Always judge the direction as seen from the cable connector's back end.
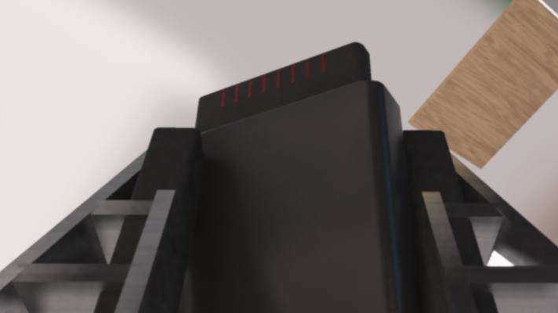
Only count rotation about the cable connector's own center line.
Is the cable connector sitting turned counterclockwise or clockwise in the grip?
Counterclockwise

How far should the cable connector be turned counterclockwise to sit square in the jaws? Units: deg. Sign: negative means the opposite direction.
-30
